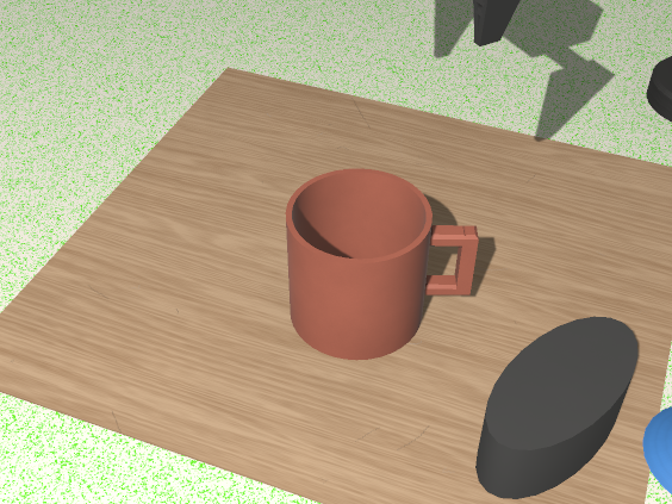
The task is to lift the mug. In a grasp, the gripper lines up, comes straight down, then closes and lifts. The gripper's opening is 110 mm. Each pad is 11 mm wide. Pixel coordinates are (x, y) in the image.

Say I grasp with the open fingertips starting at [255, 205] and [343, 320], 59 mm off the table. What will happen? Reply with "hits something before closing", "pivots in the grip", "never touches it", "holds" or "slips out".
slips out
